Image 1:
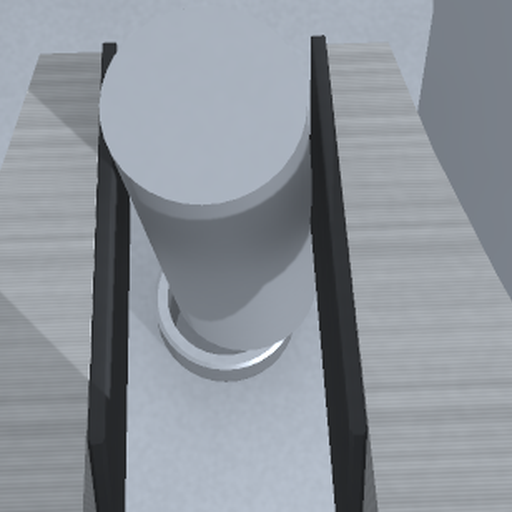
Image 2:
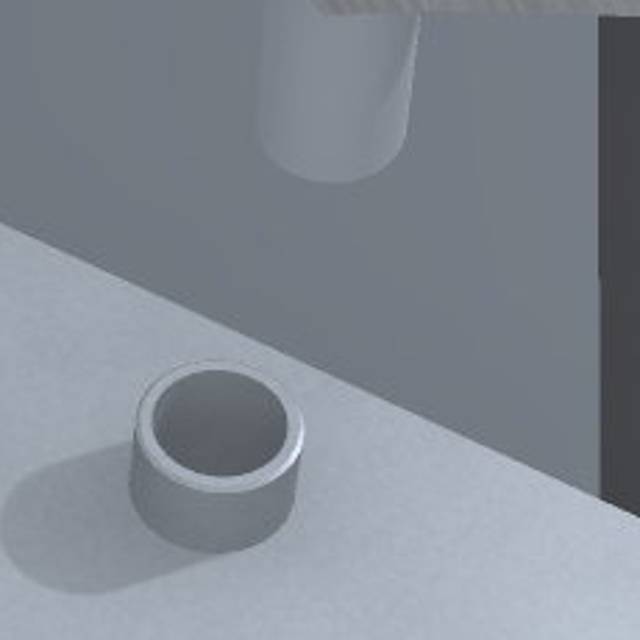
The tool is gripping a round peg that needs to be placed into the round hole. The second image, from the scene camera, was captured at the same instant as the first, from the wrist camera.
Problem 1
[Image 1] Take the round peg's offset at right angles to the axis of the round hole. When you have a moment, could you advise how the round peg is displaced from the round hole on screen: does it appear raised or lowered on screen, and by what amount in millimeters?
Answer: Lowered, 5.3 mm
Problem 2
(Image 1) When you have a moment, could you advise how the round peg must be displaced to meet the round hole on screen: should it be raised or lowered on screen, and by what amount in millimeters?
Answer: Raised, 5.3 mm
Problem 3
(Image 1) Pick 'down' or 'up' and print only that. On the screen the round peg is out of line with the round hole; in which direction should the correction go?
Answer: up
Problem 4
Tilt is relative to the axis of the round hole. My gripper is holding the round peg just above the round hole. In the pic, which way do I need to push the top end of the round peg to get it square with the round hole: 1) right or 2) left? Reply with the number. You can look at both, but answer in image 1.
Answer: 1
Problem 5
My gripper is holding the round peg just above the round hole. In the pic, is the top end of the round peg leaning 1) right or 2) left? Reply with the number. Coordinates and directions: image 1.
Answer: 2
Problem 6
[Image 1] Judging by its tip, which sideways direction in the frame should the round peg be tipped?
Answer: Left
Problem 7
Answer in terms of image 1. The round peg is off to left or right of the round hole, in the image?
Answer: Right
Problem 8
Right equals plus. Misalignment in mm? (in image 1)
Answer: 1.9 mm
